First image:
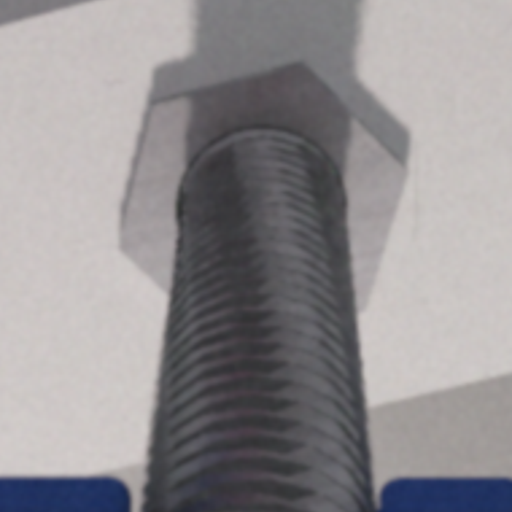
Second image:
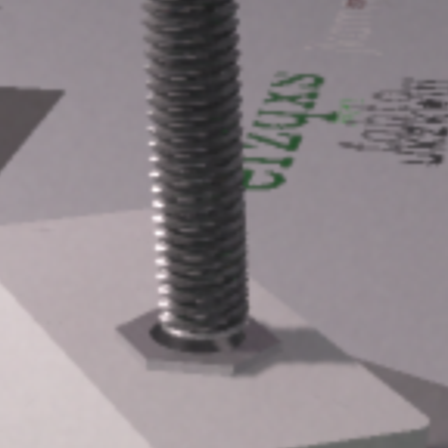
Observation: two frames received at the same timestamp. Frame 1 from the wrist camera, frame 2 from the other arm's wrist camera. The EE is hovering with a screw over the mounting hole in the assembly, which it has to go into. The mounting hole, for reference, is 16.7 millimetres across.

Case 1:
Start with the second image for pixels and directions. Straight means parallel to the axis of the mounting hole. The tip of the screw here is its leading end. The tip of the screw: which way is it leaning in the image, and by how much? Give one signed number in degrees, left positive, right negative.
-6°
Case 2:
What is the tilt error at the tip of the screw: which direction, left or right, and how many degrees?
Right, 6°
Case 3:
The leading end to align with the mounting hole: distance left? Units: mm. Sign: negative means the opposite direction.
1.2
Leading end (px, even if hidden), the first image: (262,204)
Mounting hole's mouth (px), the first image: (261,211)
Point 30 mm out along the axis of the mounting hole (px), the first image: (262,315)
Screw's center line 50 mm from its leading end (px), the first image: (258,472)
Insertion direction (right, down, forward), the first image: [0.01, -0.38, 0.92]
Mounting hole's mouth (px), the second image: (197,334)
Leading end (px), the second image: (205,323)
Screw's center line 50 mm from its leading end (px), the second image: (191,47)
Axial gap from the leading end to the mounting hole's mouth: 2.0 mm
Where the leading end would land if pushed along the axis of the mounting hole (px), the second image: (204,334)
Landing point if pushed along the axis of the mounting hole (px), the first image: (262,198)
